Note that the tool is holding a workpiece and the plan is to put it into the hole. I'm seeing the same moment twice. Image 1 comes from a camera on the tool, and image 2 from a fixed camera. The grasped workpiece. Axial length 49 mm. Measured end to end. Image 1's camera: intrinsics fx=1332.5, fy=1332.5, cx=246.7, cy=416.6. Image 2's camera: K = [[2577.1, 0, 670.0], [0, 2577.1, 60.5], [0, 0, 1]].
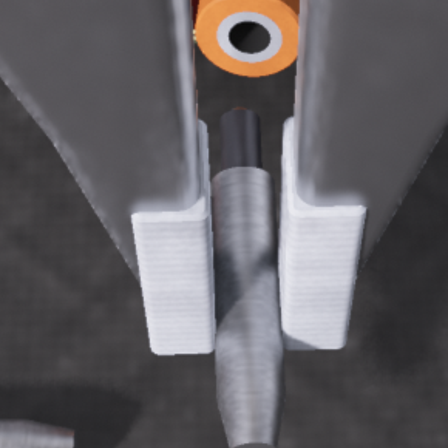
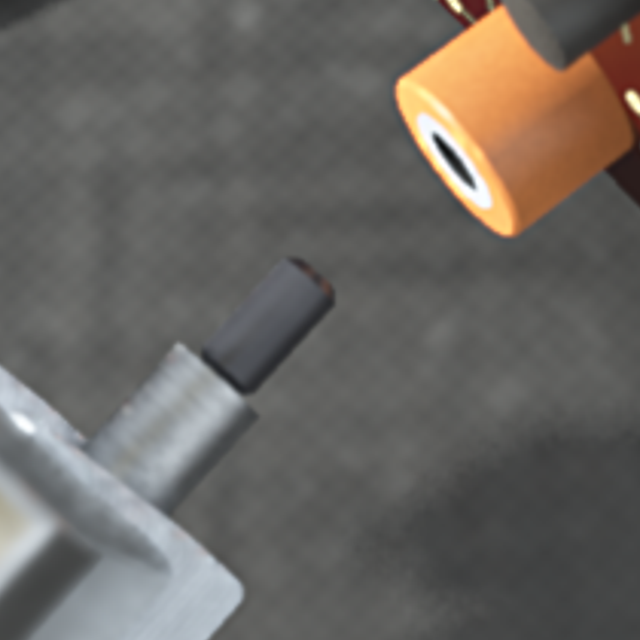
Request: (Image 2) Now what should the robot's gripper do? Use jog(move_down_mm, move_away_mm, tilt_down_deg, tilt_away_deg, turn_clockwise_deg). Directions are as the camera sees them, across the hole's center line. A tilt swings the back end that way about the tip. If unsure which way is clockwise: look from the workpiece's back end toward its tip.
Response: jog(-0.5, -1.1, -11, -4, 0)
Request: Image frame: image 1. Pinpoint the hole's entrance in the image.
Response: (249, 37)
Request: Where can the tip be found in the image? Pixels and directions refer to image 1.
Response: (239, 116)
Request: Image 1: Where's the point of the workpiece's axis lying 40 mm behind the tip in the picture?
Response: (250, 384)
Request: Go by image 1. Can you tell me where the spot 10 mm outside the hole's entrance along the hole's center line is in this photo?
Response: (242, 88)
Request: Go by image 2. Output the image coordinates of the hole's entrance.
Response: (454, 161)
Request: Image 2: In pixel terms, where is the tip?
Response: (316, 273)
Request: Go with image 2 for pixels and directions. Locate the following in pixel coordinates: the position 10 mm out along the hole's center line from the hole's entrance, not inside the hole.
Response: (354, 236)
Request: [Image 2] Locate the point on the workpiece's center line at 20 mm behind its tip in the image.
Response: (138, 467)
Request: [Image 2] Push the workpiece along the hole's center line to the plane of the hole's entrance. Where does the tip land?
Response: (456, 168)
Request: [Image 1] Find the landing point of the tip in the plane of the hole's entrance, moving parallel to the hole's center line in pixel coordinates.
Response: (249, 44)
